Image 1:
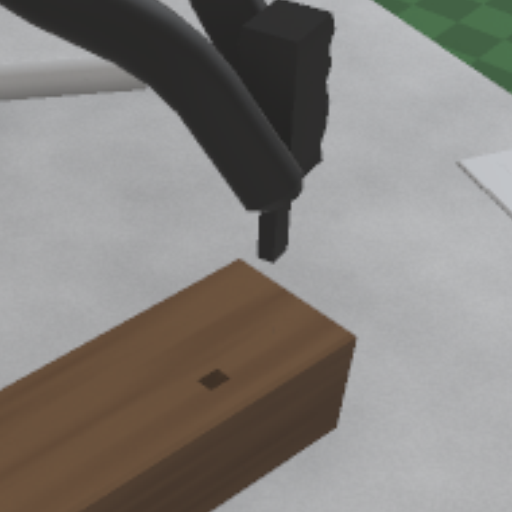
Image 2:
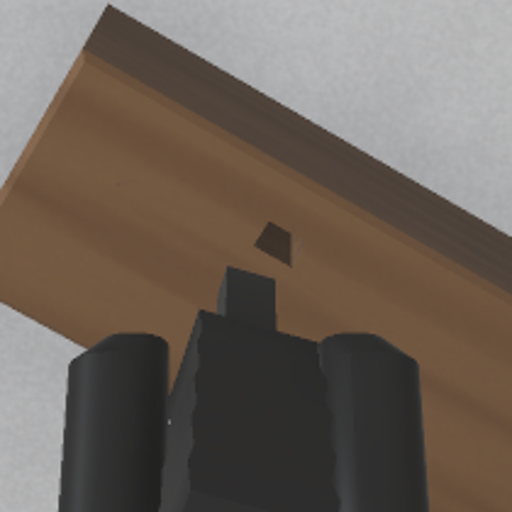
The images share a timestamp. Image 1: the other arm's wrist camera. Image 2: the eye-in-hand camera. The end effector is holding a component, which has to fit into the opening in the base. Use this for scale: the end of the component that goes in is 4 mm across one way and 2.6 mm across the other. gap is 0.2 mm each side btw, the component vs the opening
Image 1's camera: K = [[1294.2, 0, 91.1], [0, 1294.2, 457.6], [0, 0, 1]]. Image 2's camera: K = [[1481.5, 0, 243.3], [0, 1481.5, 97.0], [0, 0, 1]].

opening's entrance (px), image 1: (213, 379)
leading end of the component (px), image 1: (272, 253)
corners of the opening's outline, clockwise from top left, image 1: (197, 380), (217, 368), (230, 378), (210, 390)
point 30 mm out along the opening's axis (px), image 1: (234, 220)
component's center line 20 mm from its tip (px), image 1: (280, 131)
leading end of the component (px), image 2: (246, 285)
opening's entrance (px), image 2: (280, 244)
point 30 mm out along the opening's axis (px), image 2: (279, 384)
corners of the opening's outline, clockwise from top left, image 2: (269, 220), (308, 243), (291, 267), (253, 245)
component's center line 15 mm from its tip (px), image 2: (245, 380)
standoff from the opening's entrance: 24 mm
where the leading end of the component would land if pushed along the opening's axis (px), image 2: (252, 189)
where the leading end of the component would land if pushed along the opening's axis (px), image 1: (253, 376)
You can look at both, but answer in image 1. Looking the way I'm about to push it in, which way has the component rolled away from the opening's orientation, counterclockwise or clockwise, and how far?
Counterclockwise, 13.2°.
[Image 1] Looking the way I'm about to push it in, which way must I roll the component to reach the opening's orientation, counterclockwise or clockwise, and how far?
Clockwise, 13.2°.
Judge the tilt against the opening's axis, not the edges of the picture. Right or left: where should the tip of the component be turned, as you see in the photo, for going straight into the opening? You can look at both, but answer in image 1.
left
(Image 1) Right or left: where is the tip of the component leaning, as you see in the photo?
right
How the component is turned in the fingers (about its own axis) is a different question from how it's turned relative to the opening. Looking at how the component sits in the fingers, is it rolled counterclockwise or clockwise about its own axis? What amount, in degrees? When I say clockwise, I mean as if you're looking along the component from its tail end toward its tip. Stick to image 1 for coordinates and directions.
17.3° clockwise
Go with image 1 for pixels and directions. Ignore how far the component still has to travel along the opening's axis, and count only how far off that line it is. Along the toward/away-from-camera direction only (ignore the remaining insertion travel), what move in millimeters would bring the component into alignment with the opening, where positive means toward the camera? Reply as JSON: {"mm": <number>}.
{"mm": 2}
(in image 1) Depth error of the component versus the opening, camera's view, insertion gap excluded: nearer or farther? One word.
farther
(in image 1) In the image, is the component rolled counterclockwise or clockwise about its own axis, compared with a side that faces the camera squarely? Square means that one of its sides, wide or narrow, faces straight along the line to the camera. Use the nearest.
clockwise
